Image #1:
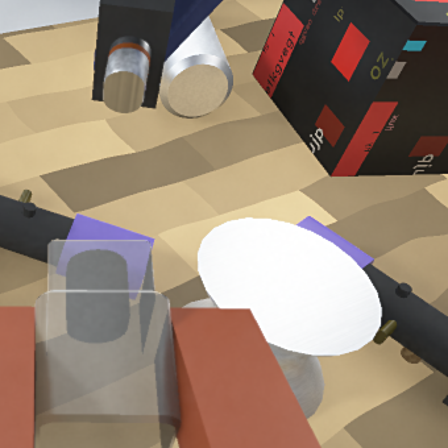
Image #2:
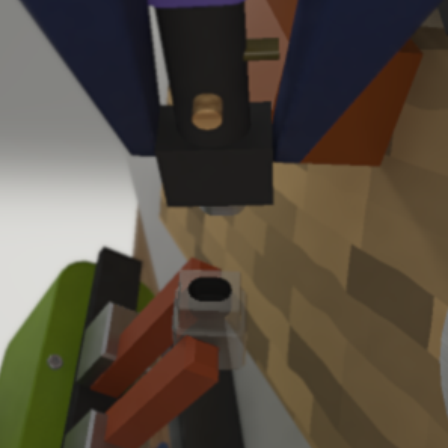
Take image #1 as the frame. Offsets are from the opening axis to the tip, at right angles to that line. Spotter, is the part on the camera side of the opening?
No
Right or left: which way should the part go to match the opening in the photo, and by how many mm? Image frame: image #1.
Left, 5 mm
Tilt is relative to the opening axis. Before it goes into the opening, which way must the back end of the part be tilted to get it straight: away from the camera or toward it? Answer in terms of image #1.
The back end must be tilted 3° away from the camera.
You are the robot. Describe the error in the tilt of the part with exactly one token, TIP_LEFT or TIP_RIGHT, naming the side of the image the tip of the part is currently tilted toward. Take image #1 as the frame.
TIP_LEFT
